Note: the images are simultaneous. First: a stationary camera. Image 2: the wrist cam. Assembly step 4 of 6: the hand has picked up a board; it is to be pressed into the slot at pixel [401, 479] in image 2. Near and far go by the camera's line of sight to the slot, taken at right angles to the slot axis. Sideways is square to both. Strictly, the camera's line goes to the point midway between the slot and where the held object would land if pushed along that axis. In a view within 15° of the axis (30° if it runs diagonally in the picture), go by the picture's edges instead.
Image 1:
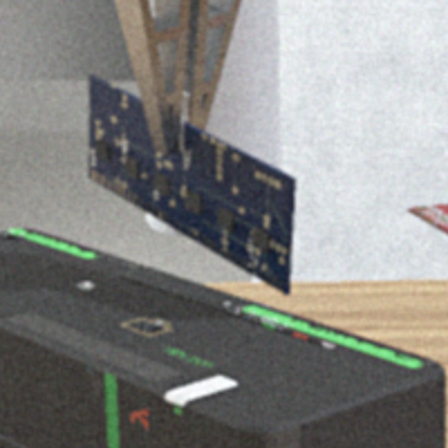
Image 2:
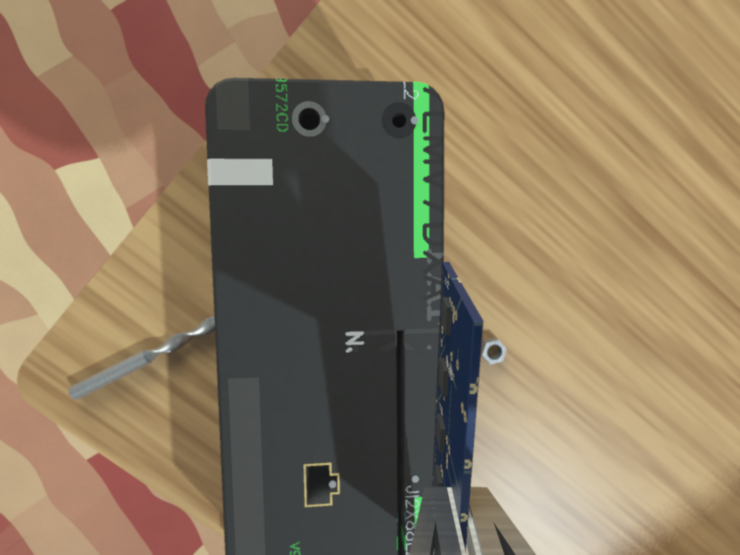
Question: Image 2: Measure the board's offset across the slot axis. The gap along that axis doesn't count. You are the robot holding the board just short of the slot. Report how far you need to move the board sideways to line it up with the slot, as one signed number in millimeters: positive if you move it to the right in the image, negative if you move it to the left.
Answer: -14 mm
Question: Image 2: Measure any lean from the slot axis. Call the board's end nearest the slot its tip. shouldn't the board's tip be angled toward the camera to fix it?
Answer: no
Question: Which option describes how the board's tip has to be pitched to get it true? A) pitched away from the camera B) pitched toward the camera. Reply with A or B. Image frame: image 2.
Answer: A
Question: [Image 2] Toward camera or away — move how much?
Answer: 18 mm away from the camera.
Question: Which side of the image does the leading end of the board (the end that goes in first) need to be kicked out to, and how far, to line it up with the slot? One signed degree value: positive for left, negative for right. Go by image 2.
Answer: 10°
